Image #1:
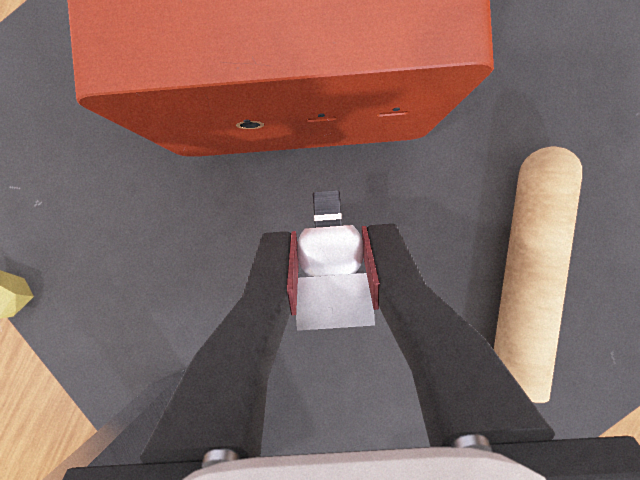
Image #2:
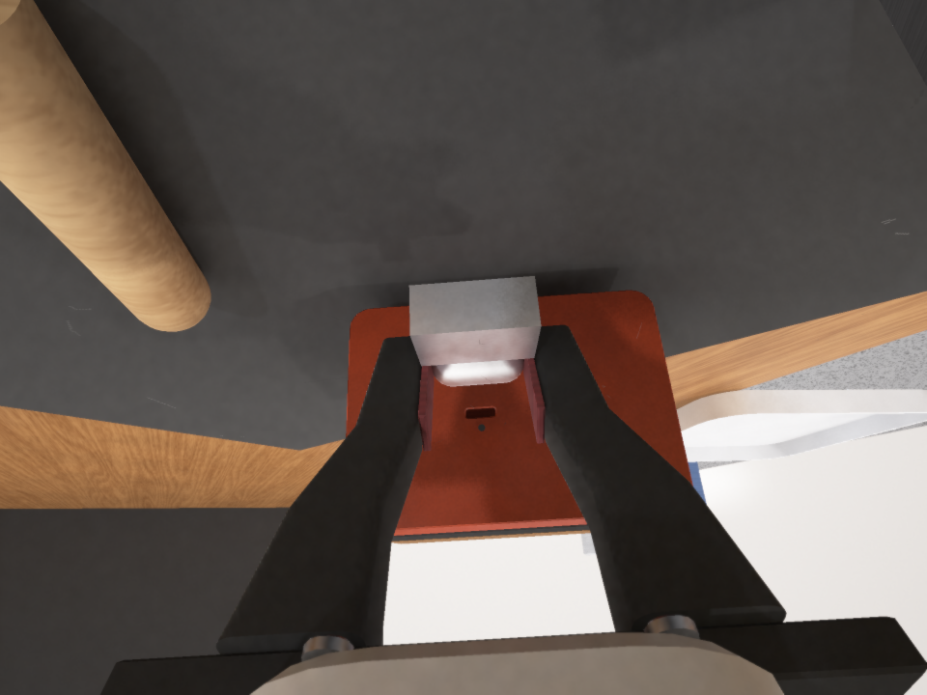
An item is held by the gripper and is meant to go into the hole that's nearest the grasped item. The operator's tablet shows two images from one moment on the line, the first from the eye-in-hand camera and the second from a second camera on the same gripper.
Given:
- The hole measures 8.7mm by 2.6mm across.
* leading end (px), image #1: (326, 191)
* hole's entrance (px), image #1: (321, 119)
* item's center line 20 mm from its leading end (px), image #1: (330, 256)
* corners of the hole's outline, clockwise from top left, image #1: (306, 119), (336, 116), (335, 119), (307, 121)
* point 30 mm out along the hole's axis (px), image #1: (328, 219)
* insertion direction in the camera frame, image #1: [-0.07, -1.00, -0.03]
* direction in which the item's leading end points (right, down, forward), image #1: [-0.07, -1.00, -0.03]
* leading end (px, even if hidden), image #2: (478, 378)
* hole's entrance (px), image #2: (480, 412)
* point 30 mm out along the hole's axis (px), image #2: (478, 379)
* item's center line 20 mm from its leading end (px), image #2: (476, 349)
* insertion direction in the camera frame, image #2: [0.05, 0.38, 0.92]
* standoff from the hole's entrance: 21.3 mm
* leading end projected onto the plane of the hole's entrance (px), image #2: (480, 401)
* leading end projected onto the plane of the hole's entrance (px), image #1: (321, 122)
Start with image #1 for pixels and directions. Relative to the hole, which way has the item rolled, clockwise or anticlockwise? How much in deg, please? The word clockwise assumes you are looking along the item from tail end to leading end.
0 degrees
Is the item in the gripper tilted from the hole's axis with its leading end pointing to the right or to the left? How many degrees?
0 degrees
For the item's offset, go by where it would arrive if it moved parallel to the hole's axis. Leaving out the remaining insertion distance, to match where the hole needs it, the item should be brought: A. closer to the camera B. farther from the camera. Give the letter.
A
